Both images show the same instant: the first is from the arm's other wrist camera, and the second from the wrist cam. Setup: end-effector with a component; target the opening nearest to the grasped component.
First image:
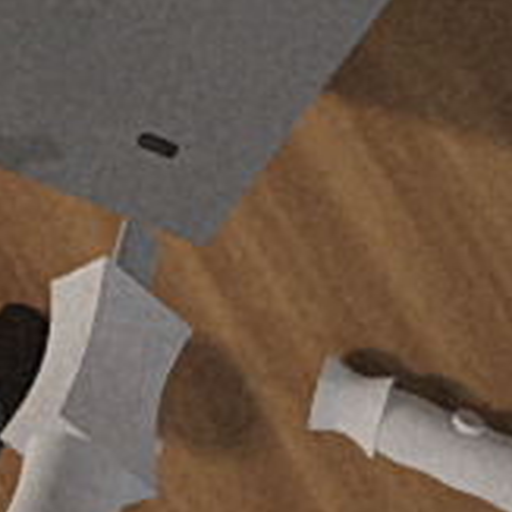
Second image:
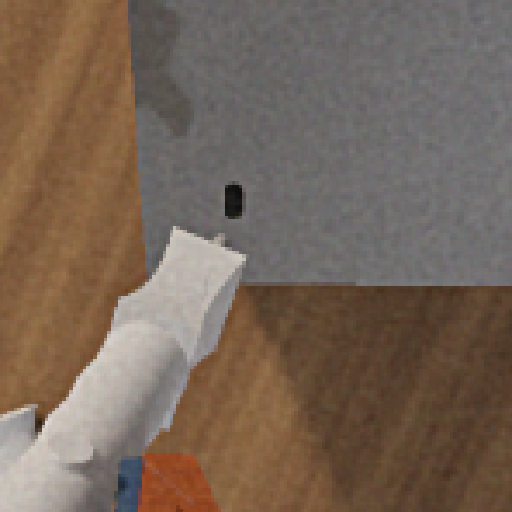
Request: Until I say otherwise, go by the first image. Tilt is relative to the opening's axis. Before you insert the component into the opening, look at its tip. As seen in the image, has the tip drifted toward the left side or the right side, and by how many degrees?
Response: The right side, 18 degrees

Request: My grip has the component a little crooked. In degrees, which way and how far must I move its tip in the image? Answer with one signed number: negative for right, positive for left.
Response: 18°

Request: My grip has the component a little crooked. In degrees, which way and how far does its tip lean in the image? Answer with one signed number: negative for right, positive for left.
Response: -18°

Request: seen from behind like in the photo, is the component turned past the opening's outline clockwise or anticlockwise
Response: clockwise

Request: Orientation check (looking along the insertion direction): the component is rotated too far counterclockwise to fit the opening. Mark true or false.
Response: False

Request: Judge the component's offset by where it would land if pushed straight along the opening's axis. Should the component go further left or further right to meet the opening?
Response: right

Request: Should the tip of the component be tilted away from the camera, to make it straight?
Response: Yes
